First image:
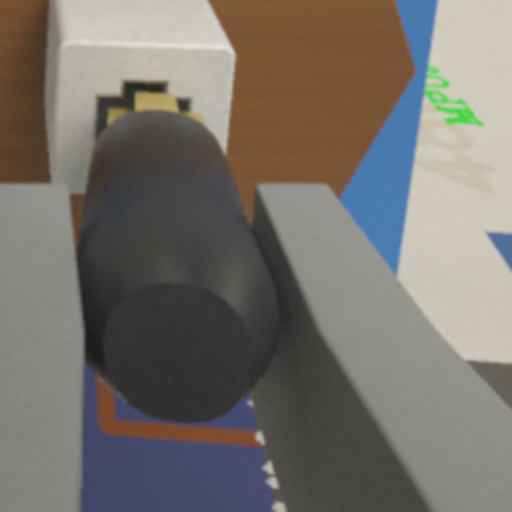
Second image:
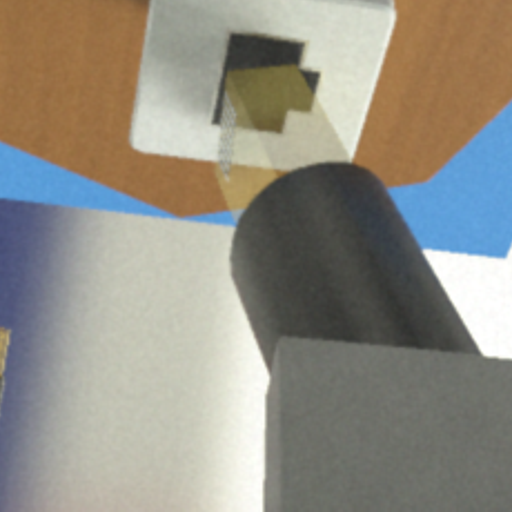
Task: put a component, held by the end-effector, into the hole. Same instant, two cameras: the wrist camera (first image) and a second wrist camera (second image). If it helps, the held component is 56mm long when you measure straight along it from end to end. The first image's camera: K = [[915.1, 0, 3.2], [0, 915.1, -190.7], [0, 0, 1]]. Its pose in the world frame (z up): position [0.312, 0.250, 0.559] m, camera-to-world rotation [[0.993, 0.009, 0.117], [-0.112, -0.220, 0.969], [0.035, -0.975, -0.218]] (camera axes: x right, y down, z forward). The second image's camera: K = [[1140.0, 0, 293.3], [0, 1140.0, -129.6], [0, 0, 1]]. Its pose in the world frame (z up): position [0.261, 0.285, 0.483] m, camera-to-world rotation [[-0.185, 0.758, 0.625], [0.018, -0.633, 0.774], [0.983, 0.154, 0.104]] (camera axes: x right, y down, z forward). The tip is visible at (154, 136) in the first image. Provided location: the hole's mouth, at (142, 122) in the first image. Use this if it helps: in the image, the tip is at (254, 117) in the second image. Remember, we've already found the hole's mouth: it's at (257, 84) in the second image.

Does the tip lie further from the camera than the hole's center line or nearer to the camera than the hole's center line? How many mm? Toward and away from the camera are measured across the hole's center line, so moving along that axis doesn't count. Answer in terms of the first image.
0.3 mm further
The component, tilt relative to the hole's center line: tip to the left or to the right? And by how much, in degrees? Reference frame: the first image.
3° right
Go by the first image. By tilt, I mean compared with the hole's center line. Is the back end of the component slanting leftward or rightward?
It slants leftward.
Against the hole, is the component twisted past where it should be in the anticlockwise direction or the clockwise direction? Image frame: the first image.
anticlockwise
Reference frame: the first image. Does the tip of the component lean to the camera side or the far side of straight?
It leans to the far side, by 19°.
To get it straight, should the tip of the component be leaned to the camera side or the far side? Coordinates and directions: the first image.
Lean it 19° to the camera side.
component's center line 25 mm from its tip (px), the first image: (161, 200)
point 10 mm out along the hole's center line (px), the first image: (154, 167)
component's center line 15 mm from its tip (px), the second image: (308, 230)
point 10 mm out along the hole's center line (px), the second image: (254, 164)
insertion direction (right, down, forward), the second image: [0.00, -0.54, 0.84]
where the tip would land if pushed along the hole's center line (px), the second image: (255, 92)
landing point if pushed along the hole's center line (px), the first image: (150, 122)
